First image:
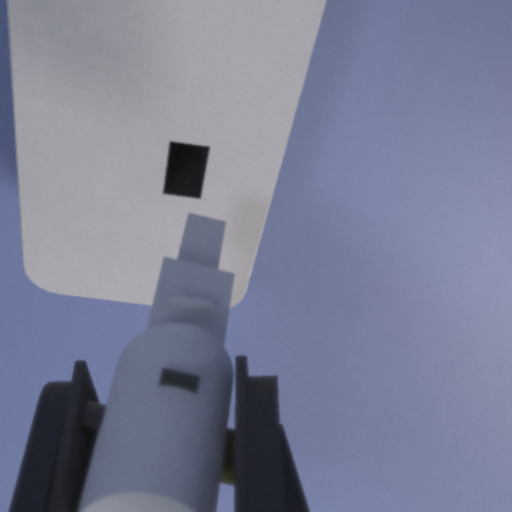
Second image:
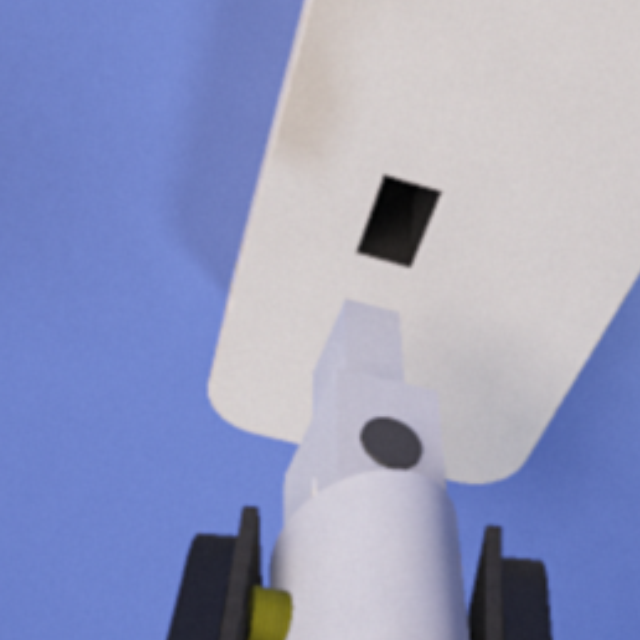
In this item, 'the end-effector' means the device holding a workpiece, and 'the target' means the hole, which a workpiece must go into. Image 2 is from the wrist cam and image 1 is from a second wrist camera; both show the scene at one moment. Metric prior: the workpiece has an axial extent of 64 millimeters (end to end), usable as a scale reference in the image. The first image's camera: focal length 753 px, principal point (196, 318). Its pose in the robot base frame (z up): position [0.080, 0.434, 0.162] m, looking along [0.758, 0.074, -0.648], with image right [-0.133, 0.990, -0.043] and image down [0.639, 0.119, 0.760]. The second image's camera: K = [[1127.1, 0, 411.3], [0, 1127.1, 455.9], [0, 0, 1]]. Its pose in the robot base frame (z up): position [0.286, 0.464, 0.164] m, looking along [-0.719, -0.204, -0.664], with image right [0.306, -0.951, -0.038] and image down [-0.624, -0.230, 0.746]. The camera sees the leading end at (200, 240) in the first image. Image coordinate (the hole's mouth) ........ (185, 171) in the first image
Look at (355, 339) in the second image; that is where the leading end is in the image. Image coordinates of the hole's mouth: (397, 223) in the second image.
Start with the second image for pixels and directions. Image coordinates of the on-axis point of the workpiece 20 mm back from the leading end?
(358, 452)
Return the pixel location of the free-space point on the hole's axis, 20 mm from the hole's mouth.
(391, 312)
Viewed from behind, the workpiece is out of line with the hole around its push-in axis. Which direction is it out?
Clockwise
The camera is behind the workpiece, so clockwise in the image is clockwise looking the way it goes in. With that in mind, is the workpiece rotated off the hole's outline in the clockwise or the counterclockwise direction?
It's rotated off in the clockwise direction.
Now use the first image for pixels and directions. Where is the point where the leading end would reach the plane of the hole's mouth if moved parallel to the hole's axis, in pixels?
(205, 164)
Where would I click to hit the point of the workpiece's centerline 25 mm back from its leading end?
(182, 335)
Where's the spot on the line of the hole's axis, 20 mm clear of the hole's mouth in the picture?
(180, 232)
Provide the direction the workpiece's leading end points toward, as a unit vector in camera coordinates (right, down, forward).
[0.14, -0.75, 0.65]
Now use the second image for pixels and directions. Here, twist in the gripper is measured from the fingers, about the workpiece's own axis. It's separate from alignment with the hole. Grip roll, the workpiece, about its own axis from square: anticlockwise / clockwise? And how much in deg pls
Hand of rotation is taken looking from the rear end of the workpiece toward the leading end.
17° clockwise
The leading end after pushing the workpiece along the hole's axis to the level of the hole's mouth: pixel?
(367, 228)
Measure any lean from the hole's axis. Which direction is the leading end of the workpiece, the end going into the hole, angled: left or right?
left
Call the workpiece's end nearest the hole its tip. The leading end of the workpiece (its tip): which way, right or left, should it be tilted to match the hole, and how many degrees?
Right, 5°
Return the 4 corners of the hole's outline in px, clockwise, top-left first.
(385, 176), (439, 192), (409, 266), (357, 252)
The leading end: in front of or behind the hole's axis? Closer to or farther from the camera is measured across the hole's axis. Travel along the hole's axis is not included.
behind
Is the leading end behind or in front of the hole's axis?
behind
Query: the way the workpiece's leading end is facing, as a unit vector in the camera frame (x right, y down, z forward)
[-0.05, -0.76, 0.64]
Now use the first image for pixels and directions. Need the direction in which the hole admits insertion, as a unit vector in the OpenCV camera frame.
[0.04, -0.76, 0.65]
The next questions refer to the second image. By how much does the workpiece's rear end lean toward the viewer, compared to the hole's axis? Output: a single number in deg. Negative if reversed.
-1
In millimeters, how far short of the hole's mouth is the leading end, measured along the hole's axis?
24 mm
